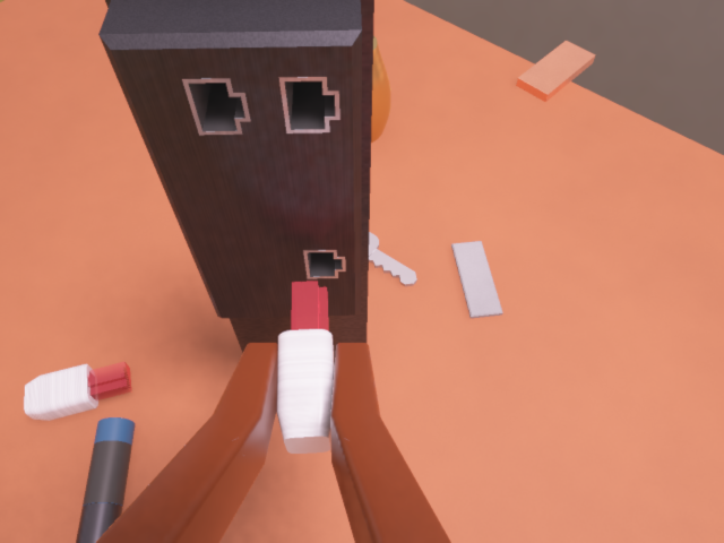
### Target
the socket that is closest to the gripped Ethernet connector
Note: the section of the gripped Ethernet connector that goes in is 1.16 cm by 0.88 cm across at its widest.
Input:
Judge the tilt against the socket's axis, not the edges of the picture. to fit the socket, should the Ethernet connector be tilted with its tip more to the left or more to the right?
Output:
right
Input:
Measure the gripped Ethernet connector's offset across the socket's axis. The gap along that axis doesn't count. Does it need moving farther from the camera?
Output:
Yes.
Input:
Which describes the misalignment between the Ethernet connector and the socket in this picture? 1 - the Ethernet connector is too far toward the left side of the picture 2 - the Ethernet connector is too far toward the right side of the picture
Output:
1
